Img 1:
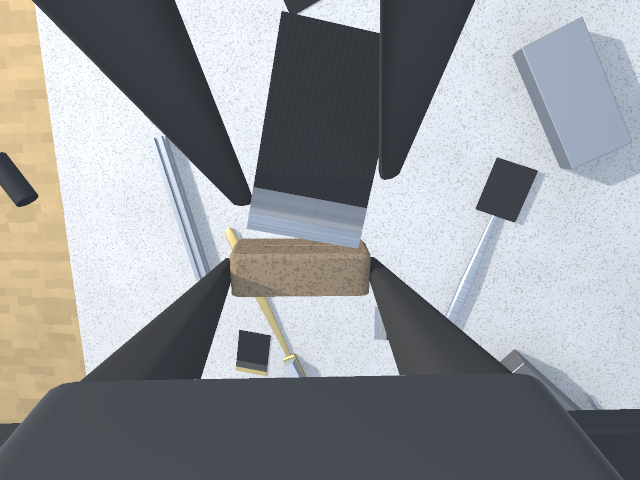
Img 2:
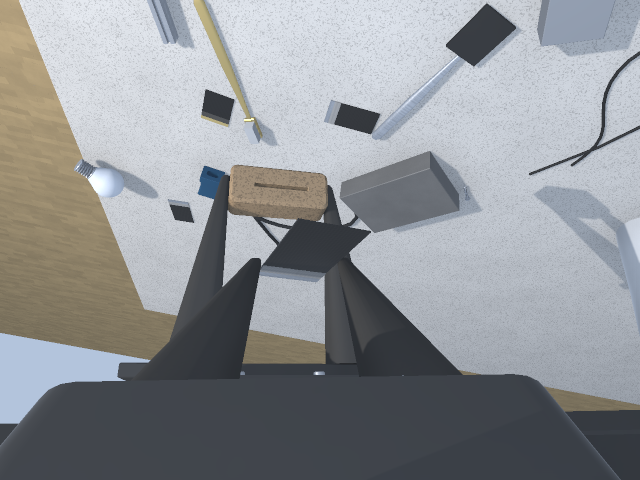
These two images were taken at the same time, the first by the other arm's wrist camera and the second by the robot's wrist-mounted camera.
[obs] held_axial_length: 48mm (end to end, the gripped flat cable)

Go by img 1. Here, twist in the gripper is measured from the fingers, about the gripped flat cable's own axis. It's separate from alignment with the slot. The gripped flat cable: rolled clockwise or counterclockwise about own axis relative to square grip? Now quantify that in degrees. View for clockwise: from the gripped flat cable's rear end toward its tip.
counterclockwise, 1°
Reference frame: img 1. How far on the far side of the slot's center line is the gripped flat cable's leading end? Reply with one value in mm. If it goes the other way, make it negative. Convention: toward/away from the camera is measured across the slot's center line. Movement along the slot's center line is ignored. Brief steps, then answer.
Img 1: tip at (303, 238), slot at (302, 246)
Img 2: tip at (287, 277), slot at (281, 186)
Let g be the gap along the axis, d the offset away from img 1's camera, and s the offset to the right in img 1
s ≈ 0.1 mm
In img 1 it looks 1.9 mm out along the axis: 0.95 g + 0.31 d = 1.9
In img 2 it looks -36.1 mm out along the axis: 0.53 g + 0.83 d + 0.19 s = -36.1
Solving: g = 20.5 mm, d = -56.6 mm
So: -56.6
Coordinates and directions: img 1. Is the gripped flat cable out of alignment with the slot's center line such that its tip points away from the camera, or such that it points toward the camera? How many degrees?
toward, 4°
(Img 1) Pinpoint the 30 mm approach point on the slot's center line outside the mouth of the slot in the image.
(302, 166)
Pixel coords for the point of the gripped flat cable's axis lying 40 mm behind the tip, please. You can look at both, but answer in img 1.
(336, 63)
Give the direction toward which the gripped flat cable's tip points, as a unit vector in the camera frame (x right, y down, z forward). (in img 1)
[-0.19, 0.96, 0.23]
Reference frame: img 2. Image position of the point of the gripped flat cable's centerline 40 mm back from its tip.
(326, 235)
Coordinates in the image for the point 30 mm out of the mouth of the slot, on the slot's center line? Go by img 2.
(291, 153)
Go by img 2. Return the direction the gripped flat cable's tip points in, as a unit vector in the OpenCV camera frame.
[-0.40, 0.44, 0.81]
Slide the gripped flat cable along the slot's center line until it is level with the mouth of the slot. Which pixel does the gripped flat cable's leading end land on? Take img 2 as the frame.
(280, 291)
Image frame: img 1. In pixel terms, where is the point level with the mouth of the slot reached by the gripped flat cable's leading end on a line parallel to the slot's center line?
(303, 315)
